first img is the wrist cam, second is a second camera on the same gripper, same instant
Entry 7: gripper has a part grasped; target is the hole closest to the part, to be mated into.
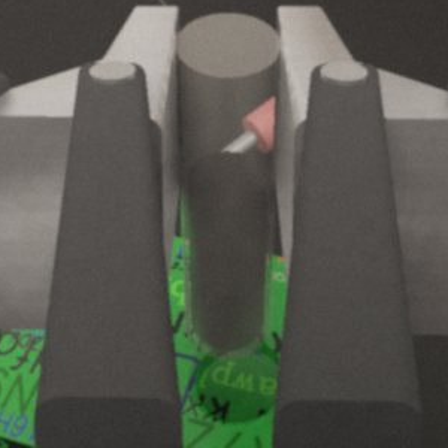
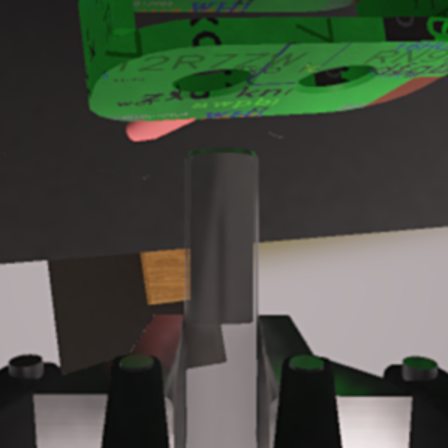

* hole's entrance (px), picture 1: (238, 374)
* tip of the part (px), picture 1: (227, 324)
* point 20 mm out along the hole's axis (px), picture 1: (221, 291)
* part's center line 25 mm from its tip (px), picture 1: (227, 204)
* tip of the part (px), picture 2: (221, 153)
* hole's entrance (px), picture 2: (212, 84)
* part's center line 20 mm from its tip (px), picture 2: (221, 267)
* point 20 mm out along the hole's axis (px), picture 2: (227, 196)
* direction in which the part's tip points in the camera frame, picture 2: [0.00, -1.00, 0.04]
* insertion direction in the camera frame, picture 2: [-0.13, -0.99, 0.06]
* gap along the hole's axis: 12.4 mm
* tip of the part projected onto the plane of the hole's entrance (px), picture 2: (212, 84)
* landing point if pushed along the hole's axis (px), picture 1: (238, 374)

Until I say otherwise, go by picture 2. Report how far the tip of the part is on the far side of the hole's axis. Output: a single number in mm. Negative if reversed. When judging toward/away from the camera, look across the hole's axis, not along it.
0.0

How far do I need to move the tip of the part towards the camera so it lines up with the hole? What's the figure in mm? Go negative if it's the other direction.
0.0

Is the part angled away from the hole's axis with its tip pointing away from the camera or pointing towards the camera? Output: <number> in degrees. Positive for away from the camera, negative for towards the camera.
-1

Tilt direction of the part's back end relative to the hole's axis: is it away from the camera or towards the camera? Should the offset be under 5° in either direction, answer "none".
none

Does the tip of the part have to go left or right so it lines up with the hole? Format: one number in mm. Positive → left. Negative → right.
0.1

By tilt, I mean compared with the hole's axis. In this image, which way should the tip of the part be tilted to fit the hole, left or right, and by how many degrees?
Left, 8 degrees

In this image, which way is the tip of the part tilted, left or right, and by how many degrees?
Right, 8 degrees
